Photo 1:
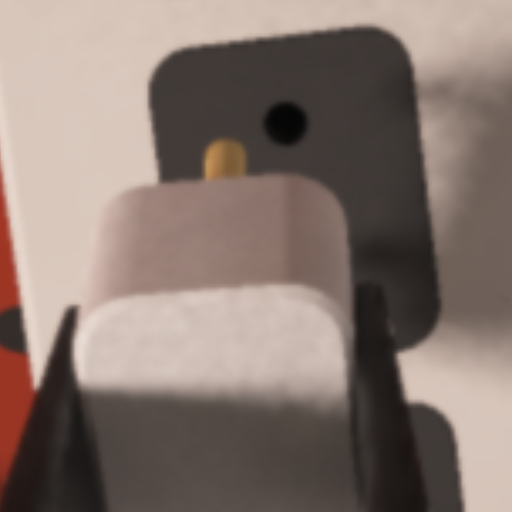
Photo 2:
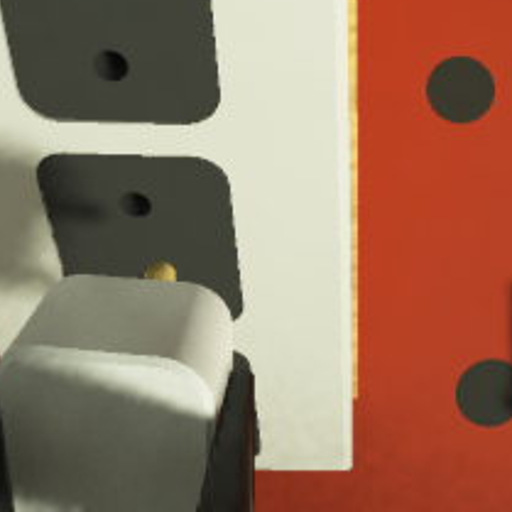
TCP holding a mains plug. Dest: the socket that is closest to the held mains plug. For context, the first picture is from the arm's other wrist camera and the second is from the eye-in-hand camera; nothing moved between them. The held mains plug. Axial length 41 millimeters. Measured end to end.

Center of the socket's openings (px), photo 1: [295, 201]
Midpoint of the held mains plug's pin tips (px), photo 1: [235, 230]
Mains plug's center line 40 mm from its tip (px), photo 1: [226, 446]
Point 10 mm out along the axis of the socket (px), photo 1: [294, 212]
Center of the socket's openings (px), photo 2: [142, 246]
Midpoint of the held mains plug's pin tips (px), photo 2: [163, 328]
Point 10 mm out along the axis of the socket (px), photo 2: [132, 287]
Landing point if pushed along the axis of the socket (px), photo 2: [180, 247]
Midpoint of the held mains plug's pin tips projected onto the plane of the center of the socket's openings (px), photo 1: [242, 208]
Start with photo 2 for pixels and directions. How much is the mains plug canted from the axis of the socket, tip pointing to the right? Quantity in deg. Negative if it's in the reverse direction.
+4.8
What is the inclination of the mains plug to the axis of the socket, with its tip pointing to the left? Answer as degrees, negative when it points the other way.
-4.8
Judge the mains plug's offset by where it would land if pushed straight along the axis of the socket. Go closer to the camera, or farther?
Farther.
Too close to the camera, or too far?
Too close.
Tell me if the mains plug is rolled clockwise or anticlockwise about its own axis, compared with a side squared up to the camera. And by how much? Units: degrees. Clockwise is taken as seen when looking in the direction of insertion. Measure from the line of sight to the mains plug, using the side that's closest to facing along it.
Anticlockwise, 19.4°
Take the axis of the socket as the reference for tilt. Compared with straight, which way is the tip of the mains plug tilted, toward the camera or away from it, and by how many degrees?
Away from the camera, 21.5°
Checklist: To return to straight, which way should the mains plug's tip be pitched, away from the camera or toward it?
The tip should be pitched 21.5° toward the camera.
